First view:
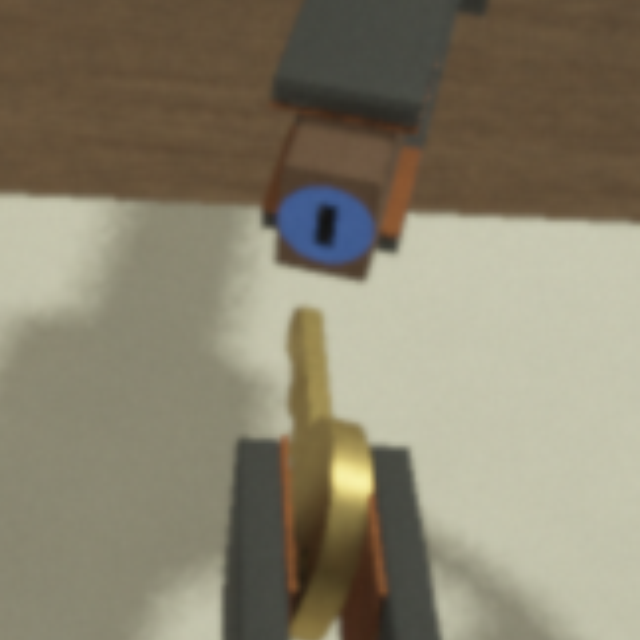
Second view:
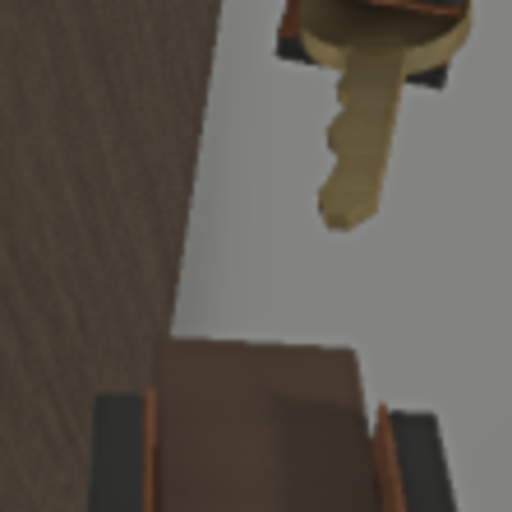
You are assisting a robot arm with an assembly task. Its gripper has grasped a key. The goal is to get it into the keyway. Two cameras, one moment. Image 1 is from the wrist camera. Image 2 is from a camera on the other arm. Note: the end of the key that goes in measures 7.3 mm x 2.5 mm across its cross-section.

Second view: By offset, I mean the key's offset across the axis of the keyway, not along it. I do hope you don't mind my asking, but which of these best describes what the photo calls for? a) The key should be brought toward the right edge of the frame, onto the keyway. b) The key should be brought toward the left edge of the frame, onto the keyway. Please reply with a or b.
b
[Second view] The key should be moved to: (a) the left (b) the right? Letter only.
a
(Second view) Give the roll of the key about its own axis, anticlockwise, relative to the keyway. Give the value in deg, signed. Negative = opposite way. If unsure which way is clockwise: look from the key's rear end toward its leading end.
-12
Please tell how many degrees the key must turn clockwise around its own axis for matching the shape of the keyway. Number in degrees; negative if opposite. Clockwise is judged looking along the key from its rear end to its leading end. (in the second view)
-12
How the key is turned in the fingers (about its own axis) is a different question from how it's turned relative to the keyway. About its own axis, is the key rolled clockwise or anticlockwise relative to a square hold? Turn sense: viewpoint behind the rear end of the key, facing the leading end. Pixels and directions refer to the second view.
clockwise
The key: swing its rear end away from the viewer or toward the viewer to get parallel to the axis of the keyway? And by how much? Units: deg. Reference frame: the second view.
away, 10°
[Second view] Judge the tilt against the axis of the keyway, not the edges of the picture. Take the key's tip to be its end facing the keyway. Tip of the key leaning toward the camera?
No
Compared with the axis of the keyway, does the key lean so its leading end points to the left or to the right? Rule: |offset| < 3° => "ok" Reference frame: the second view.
left
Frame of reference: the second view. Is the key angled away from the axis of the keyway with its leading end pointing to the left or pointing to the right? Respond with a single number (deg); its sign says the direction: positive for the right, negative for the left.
-15
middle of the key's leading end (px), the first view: (301, 319)
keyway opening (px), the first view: (325, 225)
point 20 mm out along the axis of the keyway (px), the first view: (295, 325)
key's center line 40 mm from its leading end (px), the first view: (318, 549)
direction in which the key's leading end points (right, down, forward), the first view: [-0.03, -0.49, 0.87]
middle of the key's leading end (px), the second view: (337, 222)
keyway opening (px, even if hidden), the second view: (247, 403)
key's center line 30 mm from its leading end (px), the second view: (377, 47)
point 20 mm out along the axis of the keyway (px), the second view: (239, 279)
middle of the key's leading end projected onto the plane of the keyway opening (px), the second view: (365, 394)
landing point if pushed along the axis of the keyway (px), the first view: (347, 169)
